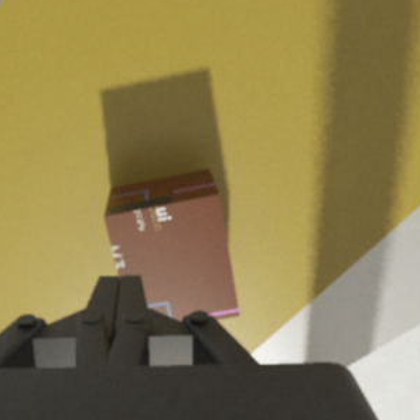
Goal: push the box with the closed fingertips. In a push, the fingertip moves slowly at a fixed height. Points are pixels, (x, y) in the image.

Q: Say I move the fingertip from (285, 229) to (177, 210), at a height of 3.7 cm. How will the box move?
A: It slides, and turns counterclockwise by about 40° (seen from above).
